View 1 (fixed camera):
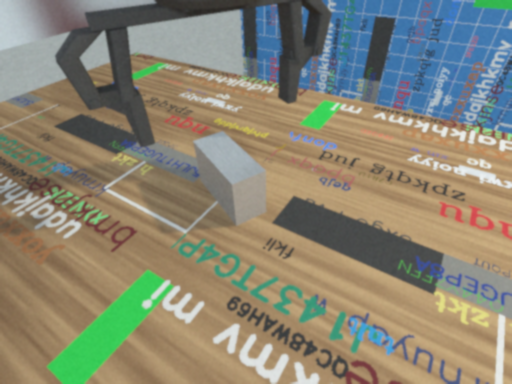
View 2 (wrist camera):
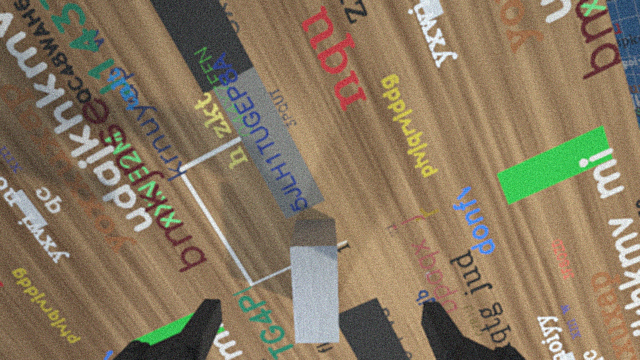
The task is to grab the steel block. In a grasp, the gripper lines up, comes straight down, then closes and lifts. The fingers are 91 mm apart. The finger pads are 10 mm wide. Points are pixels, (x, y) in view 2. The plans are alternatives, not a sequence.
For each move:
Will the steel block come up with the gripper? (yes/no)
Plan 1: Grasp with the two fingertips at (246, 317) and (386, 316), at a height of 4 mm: no
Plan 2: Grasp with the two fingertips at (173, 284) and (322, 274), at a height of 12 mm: no
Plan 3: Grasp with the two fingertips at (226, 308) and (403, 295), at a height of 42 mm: no
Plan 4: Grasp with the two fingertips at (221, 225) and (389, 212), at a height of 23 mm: no
